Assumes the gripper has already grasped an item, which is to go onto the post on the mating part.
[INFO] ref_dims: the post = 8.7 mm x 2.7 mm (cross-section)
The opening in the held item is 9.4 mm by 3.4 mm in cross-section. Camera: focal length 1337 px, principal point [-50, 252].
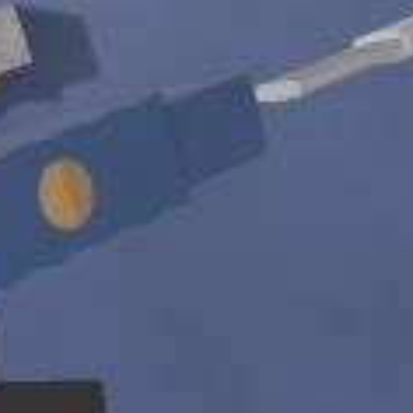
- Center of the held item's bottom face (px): [213, 120]
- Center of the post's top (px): [277, 91]
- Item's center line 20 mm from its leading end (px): [114, 161]
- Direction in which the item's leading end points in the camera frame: [0.77, -0.33, 0.54]
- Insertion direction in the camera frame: [0.78, -0.33, 0.54]
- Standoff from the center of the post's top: 14.3 mm
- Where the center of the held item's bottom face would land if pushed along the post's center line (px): [278, 93]
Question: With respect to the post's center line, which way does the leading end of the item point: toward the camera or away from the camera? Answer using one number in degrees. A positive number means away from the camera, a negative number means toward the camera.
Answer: 0
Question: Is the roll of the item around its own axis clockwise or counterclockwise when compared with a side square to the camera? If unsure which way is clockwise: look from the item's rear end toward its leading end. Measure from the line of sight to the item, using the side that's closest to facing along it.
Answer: Clockwise
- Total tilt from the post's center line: 0 degrees
